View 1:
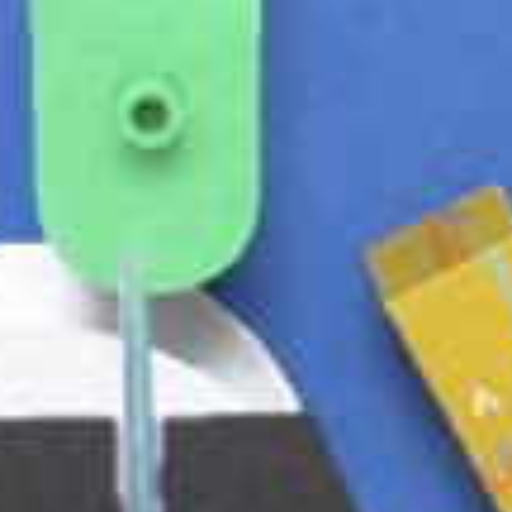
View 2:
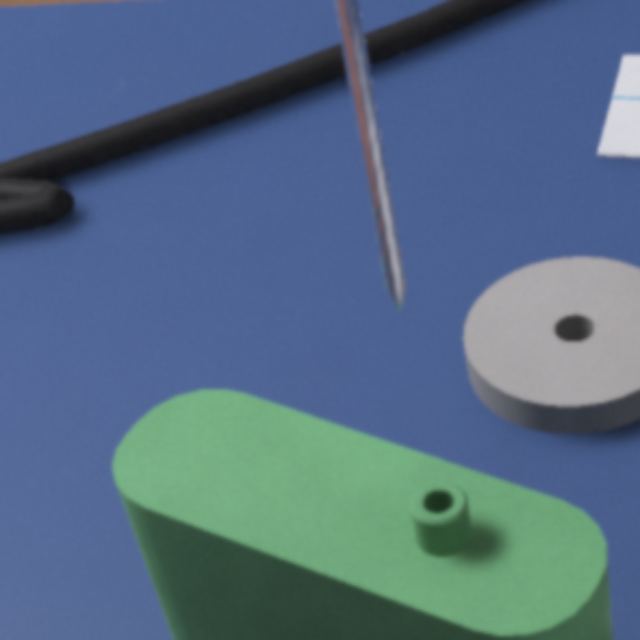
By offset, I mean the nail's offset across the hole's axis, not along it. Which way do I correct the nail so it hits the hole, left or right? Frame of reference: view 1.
right
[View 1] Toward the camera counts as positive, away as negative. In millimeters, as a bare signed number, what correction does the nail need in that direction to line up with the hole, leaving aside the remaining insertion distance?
0.8
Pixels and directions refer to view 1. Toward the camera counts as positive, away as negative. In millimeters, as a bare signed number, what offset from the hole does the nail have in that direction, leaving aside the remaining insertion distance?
-0.8
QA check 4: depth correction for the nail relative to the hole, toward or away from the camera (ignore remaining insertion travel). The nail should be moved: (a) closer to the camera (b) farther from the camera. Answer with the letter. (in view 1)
a
